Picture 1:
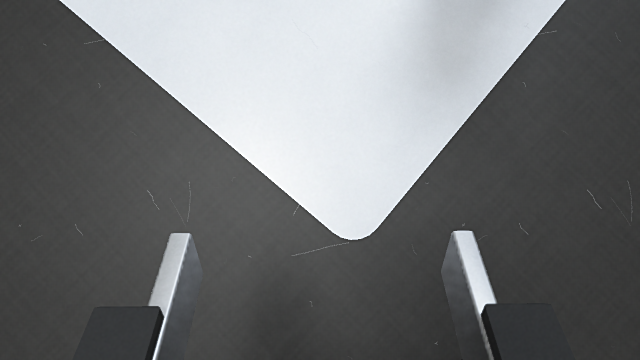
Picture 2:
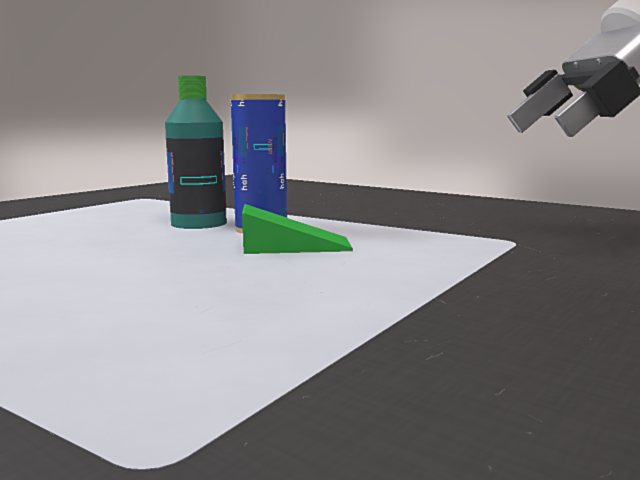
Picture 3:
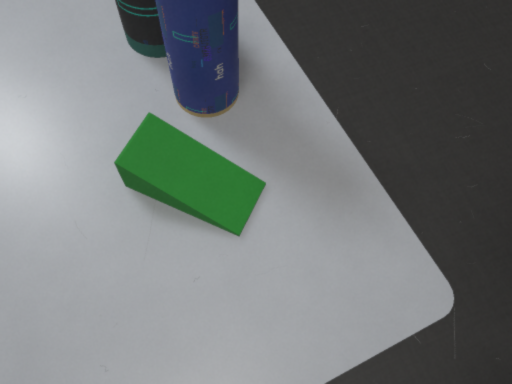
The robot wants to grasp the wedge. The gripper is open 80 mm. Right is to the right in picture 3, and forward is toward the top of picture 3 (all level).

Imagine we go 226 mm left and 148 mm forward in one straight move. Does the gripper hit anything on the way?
Yes
